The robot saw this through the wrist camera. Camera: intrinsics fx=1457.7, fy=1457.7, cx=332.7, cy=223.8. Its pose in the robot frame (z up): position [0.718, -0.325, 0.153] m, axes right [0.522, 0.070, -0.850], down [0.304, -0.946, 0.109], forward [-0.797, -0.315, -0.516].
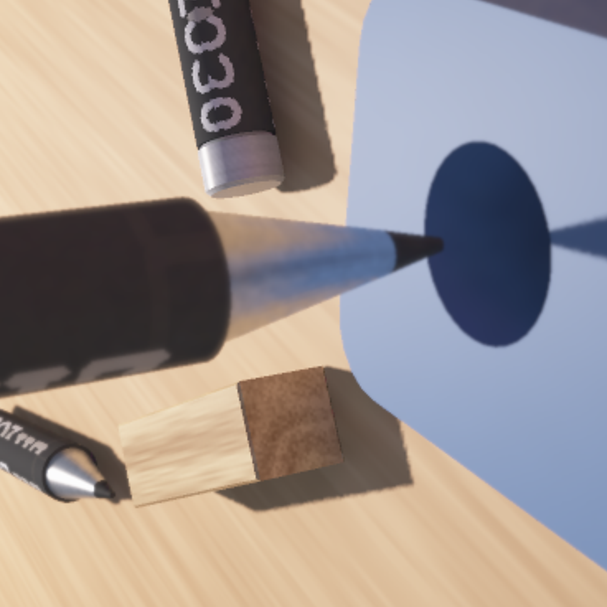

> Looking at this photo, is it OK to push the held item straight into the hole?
Yes. It's lined up and straight, so slide it straight in.
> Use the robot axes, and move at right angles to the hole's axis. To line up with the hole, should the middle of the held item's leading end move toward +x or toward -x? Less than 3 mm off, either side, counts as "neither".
neither
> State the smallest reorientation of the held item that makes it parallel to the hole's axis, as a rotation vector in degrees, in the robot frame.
[0, 0, 0]
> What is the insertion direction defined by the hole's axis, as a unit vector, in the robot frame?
[0.00, 0.00, -1.00]
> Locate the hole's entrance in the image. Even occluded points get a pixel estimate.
(484, 244)
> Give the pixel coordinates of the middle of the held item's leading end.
(439, 244)
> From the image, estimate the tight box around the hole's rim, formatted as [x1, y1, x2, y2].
[424, 141, 551, 347]
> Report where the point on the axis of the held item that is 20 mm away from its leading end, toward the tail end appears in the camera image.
(286, 266)
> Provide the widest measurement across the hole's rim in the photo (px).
208 px
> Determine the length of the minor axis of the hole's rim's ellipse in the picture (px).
125 px
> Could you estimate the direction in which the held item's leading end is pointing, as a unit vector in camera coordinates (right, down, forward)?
[0.85, -0.11, 0.52]
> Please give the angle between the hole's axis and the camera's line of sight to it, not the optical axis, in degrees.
53.2 degrees
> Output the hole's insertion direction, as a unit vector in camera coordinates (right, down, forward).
[0.85, -0.11, 0.52]
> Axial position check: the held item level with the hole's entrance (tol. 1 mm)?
No
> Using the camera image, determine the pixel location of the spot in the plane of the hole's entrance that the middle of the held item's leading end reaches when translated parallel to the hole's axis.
(493, 236)
